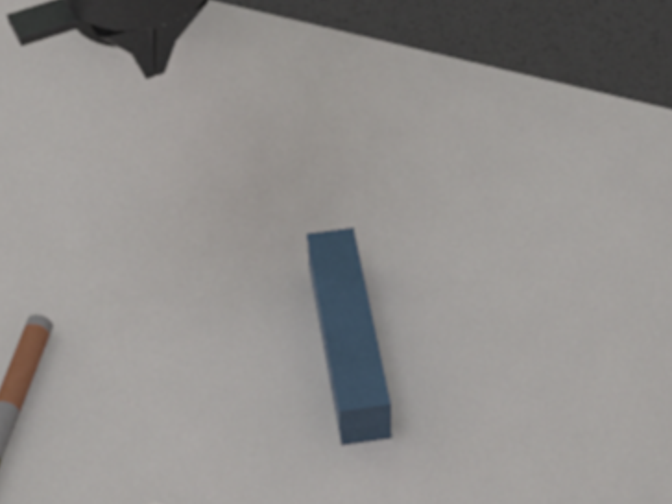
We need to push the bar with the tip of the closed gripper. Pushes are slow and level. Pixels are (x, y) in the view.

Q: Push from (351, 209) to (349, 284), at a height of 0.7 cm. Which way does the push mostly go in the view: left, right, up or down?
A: down

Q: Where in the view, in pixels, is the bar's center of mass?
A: (347, 332)

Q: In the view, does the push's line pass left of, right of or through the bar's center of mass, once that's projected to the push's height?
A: Through it

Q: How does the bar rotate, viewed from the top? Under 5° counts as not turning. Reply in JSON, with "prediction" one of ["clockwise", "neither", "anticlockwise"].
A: {"prediction": "neither"}
